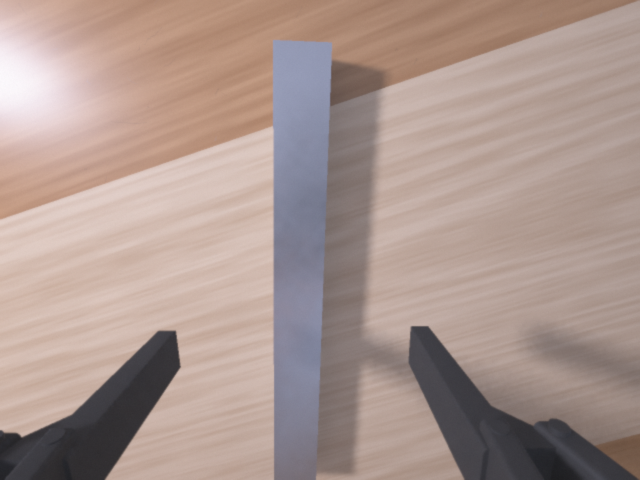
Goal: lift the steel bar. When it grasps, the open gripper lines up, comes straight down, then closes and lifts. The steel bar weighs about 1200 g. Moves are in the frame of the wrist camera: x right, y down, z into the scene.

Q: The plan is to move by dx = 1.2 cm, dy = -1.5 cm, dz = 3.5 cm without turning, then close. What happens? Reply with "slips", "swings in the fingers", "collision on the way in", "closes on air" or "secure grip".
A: closes on air

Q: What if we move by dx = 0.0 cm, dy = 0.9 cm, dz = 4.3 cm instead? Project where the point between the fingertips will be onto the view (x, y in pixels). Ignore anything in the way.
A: (300, 336)

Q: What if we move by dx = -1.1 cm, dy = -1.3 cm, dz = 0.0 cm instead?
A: (269, 317)
